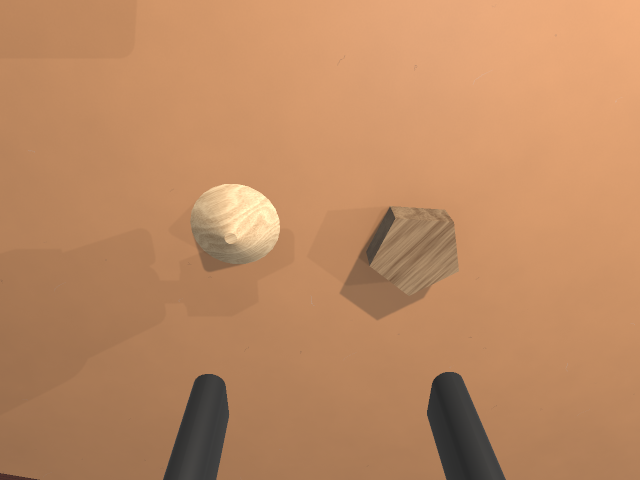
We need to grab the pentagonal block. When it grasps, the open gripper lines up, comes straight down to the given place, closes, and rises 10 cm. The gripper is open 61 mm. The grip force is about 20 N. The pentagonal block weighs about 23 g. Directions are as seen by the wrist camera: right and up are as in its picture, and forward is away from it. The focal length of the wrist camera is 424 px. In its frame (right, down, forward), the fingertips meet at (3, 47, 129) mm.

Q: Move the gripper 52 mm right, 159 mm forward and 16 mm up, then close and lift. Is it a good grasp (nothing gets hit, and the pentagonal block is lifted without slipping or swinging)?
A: No.

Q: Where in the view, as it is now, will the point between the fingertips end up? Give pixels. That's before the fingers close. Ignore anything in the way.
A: (400, 286)

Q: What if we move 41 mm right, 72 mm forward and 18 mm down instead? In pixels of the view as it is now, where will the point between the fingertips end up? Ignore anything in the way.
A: (411, 378)

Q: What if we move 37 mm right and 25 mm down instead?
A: (452, 477)
